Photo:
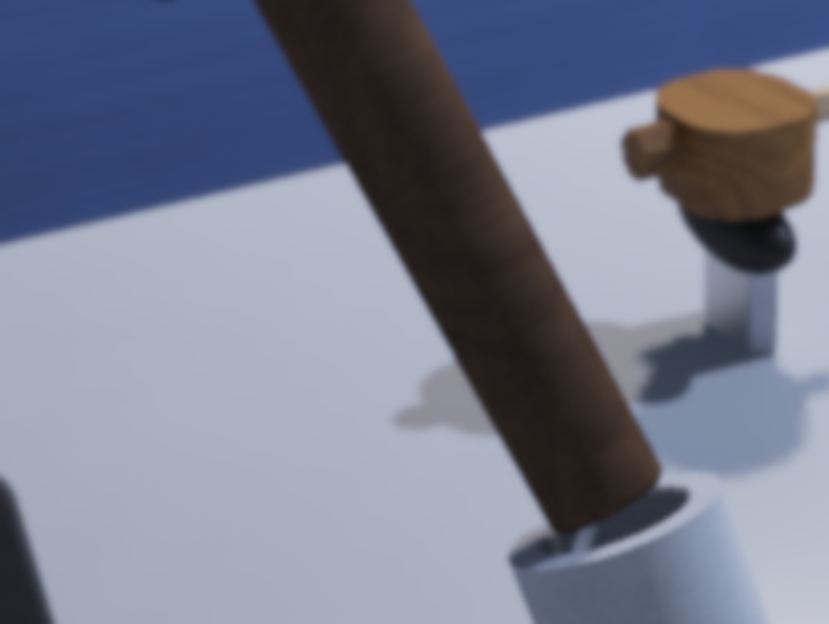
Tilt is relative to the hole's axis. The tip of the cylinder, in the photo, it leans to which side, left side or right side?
right
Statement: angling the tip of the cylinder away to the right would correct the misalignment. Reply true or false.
false
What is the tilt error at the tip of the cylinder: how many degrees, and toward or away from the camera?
6.0° toward the camera
